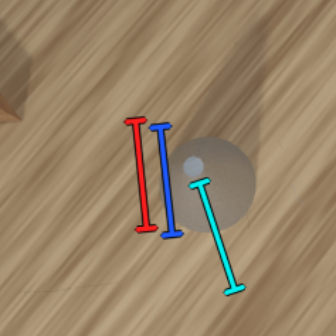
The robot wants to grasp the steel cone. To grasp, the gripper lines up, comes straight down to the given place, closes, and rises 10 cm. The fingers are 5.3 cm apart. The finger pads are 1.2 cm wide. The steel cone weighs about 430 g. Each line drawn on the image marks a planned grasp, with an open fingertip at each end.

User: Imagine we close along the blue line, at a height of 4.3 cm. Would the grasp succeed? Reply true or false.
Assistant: false
